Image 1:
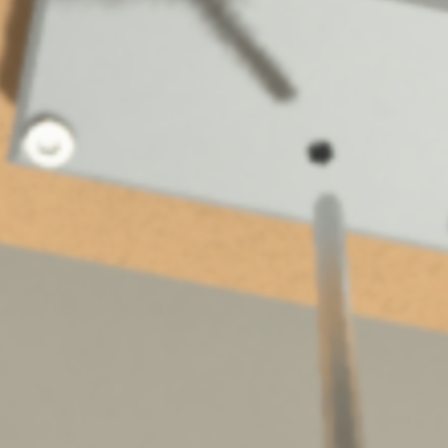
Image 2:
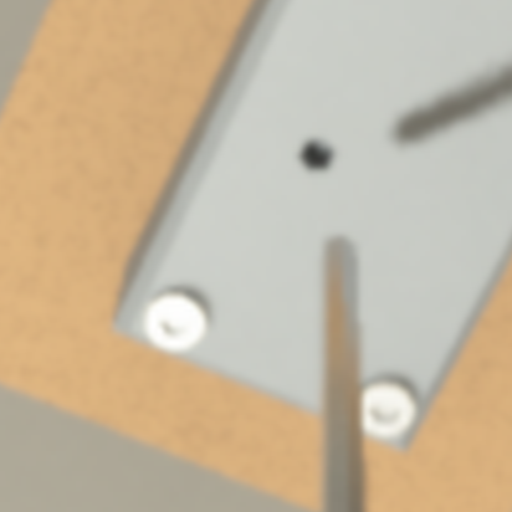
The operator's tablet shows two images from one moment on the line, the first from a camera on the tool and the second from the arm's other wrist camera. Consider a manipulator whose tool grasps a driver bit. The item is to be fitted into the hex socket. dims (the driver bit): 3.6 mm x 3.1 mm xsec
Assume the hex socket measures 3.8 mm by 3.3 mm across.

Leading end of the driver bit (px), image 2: (338, 250)

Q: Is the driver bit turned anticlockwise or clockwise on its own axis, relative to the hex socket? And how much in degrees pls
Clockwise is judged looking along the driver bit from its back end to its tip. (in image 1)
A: Unclear from this view: probably between 16.0° clockwise and 20.0° anticlockwise. A closer look or another angle would help.

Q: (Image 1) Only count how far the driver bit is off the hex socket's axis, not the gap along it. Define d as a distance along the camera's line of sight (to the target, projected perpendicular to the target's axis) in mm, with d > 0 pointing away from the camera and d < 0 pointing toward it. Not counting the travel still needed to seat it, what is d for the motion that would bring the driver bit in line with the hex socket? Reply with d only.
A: 2.2

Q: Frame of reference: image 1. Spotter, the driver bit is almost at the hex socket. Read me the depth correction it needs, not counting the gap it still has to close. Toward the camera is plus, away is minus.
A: -2.2 mm

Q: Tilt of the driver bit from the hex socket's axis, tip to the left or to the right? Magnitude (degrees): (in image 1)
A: Left, 0.7°
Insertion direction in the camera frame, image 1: [-0.01, -0.30, 0.95]
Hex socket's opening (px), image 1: (319, 152)

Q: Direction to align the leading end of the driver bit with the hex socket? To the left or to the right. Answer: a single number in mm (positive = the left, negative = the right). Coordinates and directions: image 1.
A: 0.7
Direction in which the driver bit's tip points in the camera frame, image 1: [-0.02, -0.30, 0.95]
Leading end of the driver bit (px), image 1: (327, 205)
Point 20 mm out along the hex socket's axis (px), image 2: (317, 233)
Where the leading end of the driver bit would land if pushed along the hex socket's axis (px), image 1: (324, 137)
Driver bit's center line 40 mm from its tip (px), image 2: (342, 478)
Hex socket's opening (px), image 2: (317, 155)
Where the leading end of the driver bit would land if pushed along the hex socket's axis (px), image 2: (336, 164)
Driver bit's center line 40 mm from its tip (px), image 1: (340, 385)
